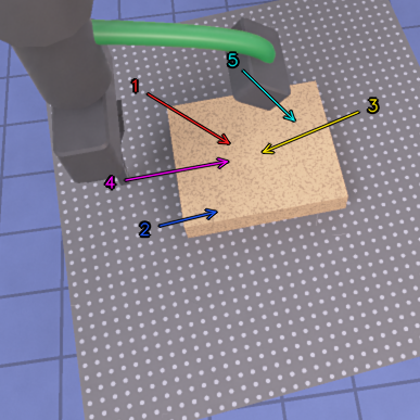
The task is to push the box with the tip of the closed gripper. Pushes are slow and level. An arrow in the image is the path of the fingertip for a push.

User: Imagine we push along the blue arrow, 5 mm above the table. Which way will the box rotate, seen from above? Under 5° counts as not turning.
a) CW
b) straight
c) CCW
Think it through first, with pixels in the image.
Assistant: The push goes from (159, 225) to (215, 212).
In the image, it goes mostly right.
The center of mass is at (254, 156).
The push's line passes below the center of mass.
Pushing right, below the center of mass, turns it counterclockwise.
Answer: c
